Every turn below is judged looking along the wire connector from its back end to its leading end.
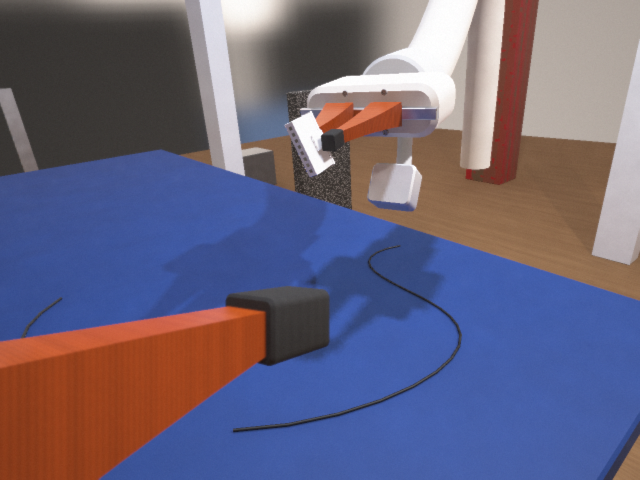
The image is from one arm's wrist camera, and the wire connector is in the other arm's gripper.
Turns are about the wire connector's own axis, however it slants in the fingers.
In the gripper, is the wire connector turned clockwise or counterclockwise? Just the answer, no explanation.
Clockwise
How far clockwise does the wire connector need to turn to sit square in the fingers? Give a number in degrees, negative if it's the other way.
-22
